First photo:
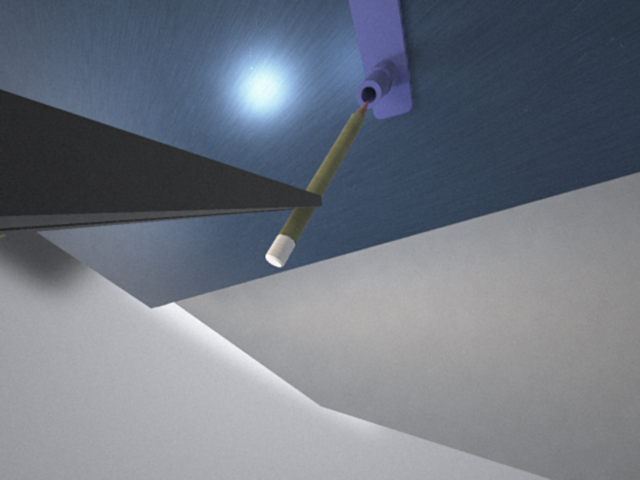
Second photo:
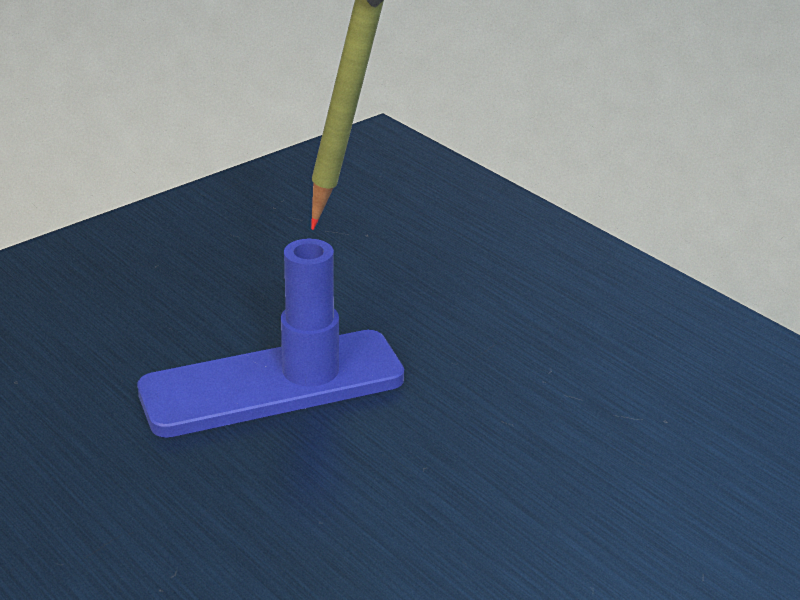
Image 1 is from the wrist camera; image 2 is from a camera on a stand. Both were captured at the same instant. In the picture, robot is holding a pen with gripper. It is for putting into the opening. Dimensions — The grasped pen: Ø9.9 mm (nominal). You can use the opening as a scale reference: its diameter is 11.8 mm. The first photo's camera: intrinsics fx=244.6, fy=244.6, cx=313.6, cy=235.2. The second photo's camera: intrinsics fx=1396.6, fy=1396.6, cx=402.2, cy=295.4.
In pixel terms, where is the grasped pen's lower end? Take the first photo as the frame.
(368, 101)

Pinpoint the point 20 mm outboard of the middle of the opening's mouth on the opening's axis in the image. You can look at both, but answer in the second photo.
(308, 206)

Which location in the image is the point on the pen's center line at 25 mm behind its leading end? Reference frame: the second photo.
(325, 175)

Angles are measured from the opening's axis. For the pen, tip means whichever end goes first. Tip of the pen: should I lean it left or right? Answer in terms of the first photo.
Left.

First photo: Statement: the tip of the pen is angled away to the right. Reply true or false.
true

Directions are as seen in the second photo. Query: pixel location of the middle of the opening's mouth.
(308, 251)

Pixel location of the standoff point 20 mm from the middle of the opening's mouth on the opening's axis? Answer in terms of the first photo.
(361, 104)

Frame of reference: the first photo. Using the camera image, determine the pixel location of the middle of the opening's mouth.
(368, 95)

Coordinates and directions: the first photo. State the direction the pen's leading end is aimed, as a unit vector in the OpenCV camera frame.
[0.42, -0.79, 0.44]

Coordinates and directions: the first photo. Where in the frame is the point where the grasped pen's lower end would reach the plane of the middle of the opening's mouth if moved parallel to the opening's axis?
(371, 97)

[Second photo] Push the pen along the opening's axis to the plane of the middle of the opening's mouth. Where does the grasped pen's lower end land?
(312, 248)

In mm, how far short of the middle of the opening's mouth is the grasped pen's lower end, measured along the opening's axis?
9 mm

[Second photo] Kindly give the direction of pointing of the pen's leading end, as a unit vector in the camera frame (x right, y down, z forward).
[-0.24, 0.78, 0.58]

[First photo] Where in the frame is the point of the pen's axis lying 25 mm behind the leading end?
(356, 121)

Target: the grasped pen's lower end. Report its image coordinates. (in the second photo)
(312, 228)

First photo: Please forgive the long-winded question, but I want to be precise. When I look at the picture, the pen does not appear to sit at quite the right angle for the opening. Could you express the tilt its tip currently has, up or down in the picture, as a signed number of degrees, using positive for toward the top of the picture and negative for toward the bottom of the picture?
+13°

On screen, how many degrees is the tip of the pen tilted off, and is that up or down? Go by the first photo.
13°, up

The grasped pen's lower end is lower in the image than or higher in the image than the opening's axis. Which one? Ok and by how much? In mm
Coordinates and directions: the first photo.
lower, 1 mm
